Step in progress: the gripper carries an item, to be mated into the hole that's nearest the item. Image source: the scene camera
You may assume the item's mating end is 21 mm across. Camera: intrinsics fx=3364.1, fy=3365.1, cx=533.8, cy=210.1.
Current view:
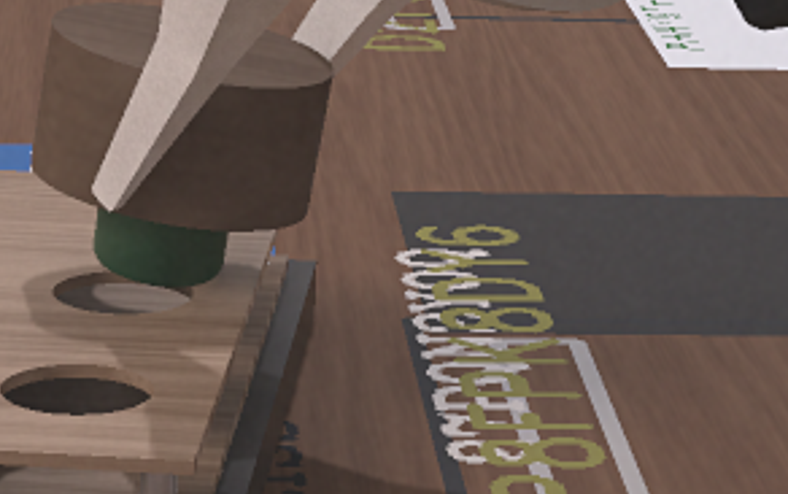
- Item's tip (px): (157, 259)
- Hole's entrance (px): (123, 292)
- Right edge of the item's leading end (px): (219, 267)
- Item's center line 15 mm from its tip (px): (171, 174)
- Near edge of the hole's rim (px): (122, 314)
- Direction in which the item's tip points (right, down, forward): [-0.19, 0.90, 0.39]
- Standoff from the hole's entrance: 2 mm
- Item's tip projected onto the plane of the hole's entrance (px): (157, 271)

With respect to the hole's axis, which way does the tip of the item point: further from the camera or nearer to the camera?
Further

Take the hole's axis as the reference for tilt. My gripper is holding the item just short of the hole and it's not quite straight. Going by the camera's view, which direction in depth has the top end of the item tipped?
Toward the camera

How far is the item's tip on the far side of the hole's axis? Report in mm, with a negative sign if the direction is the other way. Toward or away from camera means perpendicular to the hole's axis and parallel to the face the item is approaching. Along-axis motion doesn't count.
11

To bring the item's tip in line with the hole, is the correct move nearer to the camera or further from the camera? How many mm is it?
Nearer, 11 mm
